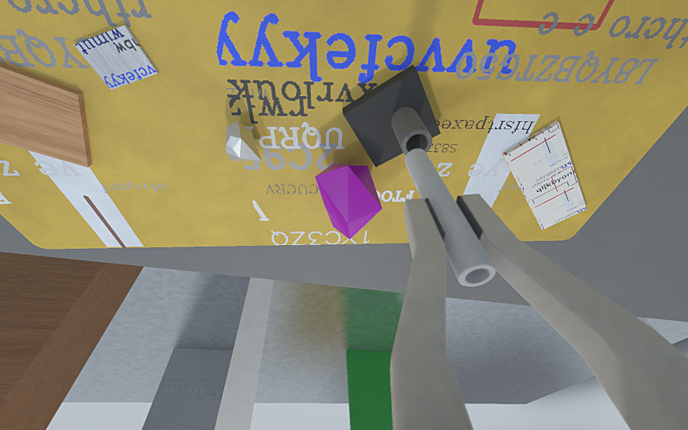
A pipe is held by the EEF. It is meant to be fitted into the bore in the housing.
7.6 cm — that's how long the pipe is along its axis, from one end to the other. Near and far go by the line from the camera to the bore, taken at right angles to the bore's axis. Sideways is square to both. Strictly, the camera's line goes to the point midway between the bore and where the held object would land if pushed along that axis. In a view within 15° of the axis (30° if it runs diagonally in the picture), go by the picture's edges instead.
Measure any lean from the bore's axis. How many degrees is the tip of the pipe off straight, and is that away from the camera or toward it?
2°, away from the camera
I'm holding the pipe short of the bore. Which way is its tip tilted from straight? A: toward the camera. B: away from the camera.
B
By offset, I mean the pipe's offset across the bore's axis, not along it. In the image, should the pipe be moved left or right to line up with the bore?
Right
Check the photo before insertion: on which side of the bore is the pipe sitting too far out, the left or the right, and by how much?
The left, 3.9 mm
